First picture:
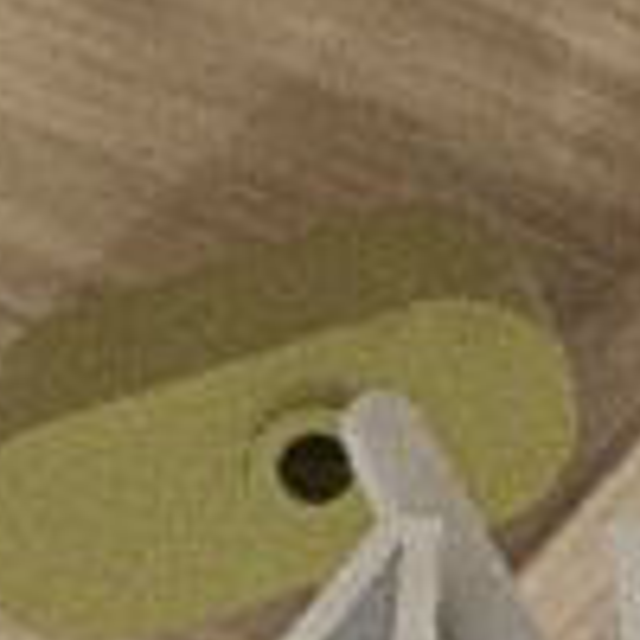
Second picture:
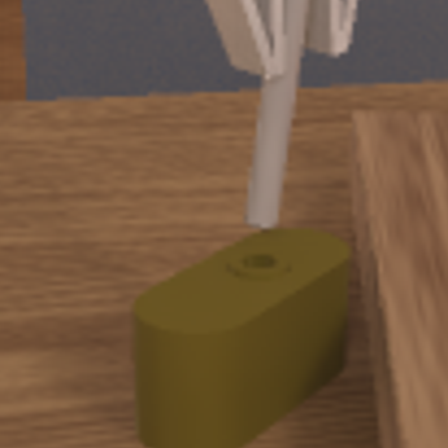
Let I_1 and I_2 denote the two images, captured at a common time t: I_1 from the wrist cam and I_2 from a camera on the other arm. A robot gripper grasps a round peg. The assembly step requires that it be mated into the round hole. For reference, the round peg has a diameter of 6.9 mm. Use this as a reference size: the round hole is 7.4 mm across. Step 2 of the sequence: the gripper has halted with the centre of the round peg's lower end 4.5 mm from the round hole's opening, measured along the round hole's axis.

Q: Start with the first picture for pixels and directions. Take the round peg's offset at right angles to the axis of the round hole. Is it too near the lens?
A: Yes

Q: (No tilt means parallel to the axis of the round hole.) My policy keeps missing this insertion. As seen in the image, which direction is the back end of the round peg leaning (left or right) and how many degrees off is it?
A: Right, 8 degrees

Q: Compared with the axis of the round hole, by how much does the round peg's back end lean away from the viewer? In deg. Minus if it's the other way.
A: 1
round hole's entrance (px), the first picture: [316, 469]
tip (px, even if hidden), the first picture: [377, 422]
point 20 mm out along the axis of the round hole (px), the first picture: [329, 574]
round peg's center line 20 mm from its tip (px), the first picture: [432, 525]
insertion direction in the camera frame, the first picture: [-0.12, -0.43, 0.89]
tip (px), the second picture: [260, 225]
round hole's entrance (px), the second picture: [258, 261]
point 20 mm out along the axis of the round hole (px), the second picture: [260, 167]
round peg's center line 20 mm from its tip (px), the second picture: [273, 131]
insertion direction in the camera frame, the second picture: [-0.04, 0.93, 0.36]
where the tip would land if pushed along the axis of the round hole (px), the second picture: [259, 245]
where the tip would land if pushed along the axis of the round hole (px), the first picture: [374, 401]
